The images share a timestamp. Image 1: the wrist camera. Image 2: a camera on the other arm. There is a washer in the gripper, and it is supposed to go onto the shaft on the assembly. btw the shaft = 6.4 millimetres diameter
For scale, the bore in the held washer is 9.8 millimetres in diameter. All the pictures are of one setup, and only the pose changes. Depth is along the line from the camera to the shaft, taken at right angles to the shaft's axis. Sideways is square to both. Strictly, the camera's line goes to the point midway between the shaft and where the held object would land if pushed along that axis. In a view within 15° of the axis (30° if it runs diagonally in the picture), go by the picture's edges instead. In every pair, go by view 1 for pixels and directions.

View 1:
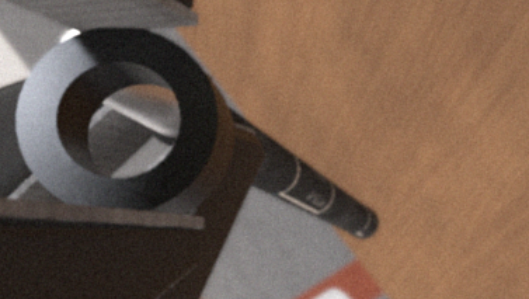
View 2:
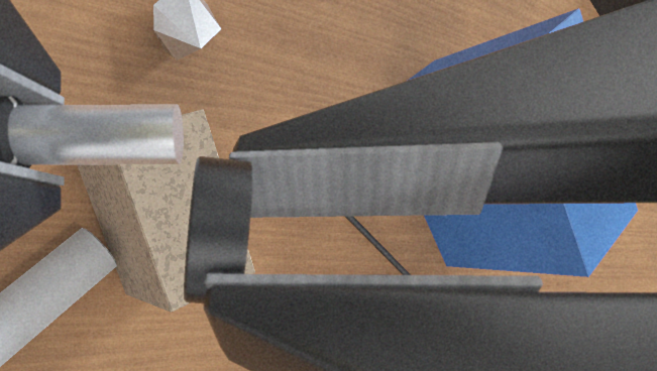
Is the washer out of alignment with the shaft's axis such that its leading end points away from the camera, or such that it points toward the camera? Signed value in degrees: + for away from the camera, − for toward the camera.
7.8

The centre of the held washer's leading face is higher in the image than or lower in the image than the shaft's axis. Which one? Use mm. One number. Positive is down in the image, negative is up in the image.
4

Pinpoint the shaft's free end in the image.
(88, 58)

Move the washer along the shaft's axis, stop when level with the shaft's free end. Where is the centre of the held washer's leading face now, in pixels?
(152, 140)

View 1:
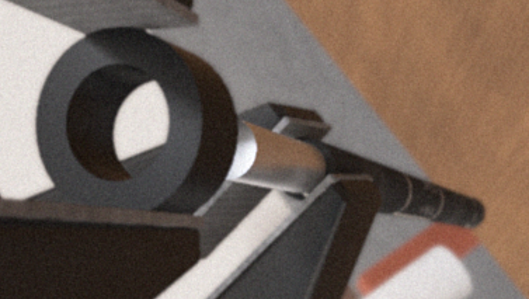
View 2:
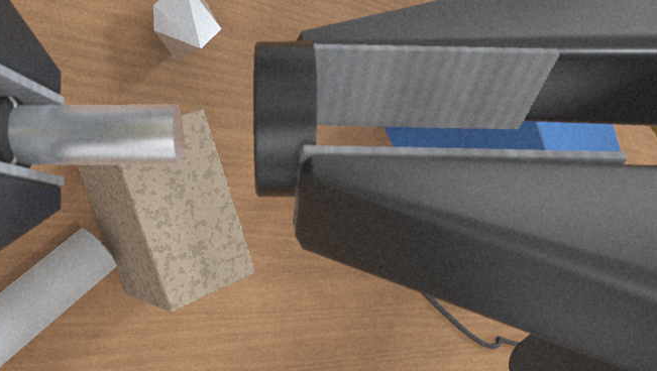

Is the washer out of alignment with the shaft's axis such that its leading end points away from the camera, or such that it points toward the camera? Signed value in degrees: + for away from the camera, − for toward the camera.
0.0

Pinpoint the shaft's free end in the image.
(227, 148)

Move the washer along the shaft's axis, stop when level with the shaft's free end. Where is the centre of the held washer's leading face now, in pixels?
(214, 147)

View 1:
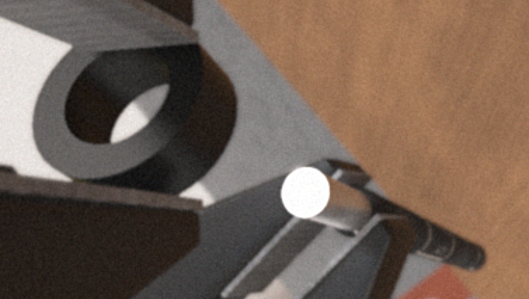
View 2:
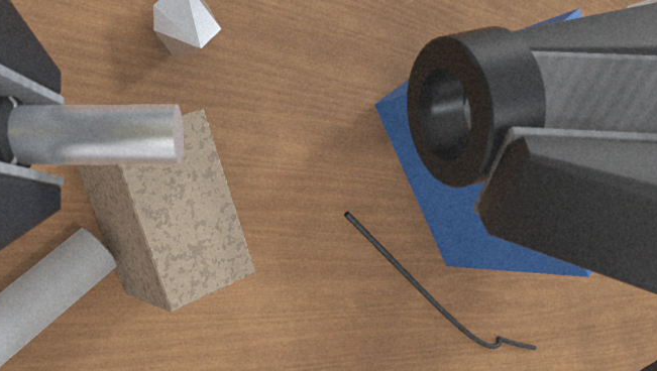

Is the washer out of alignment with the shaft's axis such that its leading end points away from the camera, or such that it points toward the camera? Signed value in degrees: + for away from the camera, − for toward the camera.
-8.5

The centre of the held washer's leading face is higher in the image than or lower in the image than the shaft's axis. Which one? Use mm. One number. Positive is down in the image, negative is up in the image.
0

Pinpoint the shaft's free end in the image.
(305, 192)

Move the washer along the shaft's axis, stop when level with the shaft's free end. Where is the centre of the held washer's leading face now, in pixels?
(295, 184)

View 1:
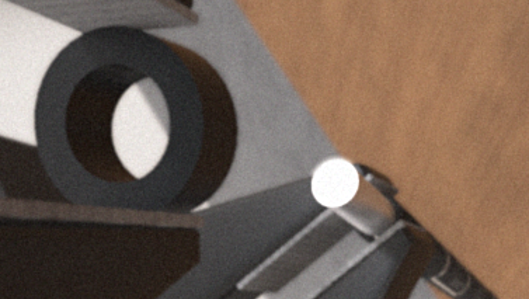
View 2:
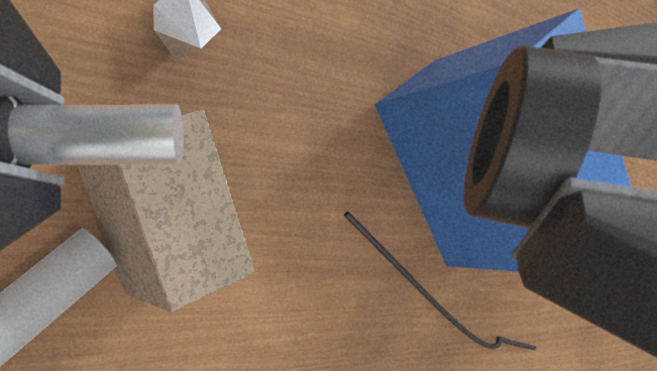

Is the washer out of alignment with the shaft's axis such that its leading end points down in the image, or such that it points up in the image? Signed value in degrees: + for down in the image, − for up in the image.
-16.2

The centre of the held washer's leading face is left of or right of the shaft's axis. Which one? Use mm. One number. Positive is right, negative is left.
-4

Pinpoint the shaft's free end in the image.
(334, 183)

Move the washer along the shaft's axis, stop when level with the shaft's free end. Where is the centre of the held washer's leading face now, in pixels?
(303, 218)

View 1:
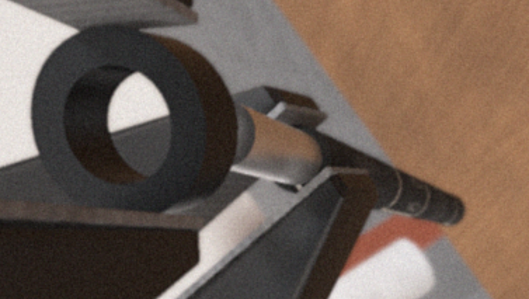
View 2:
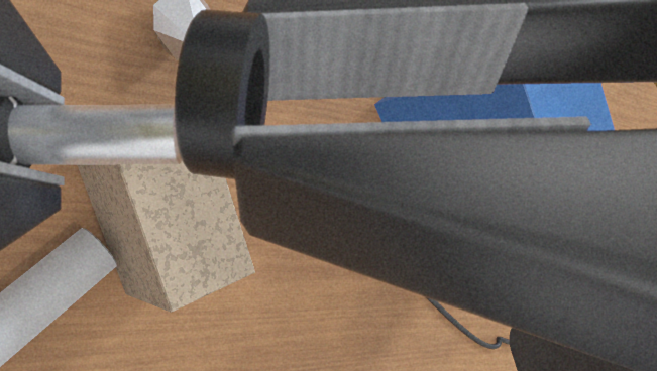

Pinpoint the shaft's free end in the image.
(223, 133)

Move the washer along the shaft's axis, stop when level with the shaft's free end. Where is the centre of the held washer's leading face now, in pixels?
(175, 131)

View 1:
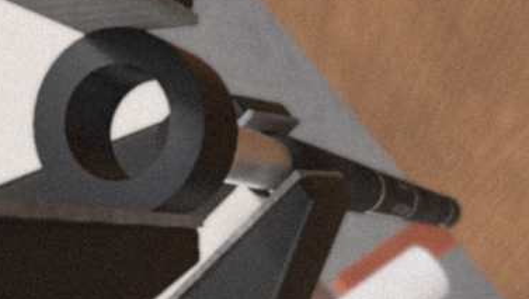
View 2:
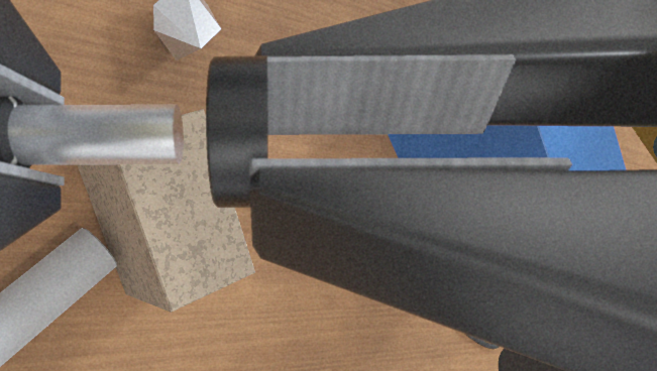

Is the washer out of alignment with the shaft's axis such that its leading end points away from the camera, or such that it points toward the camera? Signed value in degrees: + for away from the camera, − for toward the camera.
0.0

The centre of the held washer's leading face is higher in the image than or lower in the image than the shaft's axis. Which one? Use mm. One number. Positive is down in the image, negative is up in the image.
0

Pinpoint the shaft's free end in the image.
(184, 141)

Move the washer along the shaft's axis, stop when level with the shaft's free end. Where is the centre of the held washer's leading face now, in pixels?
(184, 141)
